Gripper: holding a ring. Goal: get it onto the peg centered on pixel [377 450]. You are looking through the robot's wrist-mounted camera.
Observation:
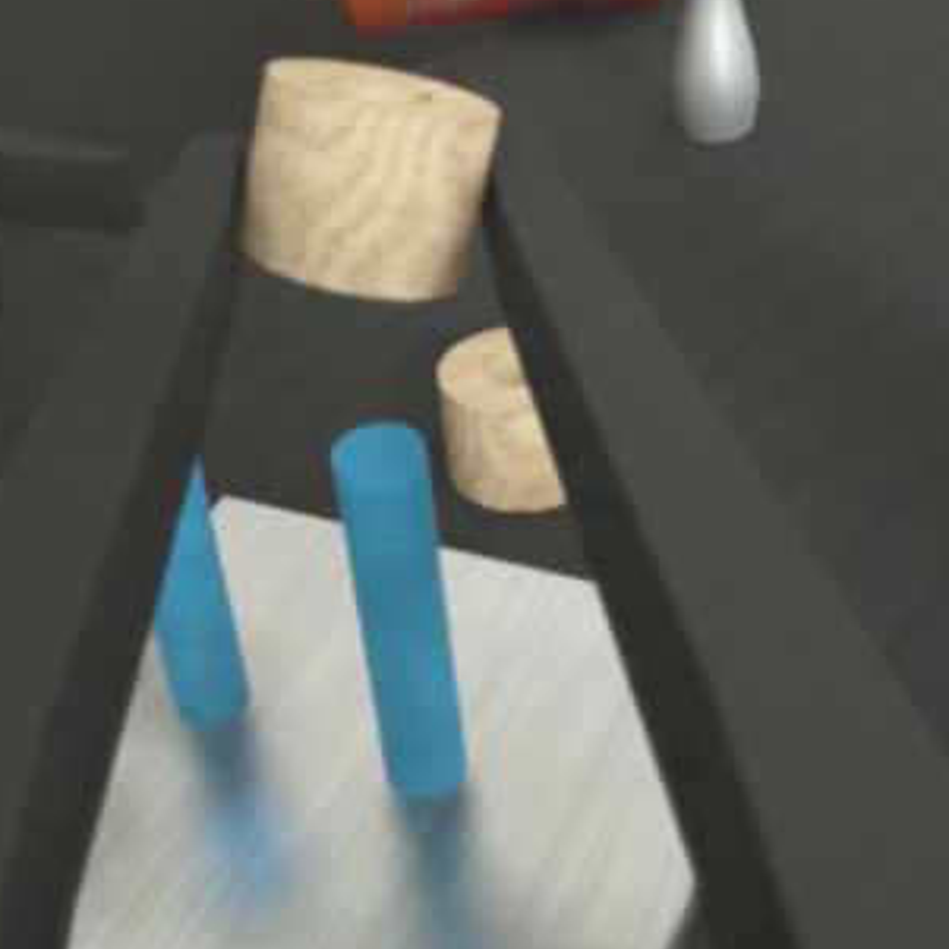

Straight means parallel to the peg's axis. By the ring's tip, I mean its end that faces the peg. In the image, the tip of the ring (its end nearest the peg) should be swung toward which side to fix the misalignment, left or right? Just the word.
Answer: right

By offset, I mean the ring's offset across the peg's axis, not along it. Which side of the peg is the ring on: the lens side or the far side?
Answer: the far side

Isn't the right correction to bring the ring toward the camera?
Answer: Yes

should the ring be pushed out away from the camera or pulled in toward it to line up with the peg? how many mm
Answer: pulled in toward the camera, 12.1 mm

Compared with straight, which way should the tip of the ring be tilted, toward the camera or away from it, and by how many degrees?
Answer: Away from the camera, 9°

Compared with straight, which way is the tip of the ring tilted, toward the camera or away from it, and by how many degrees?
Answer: Toward the camera, 9°

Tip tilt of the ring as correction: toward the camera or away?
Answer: As correction, the tip should be tilted 9° away from the camera.
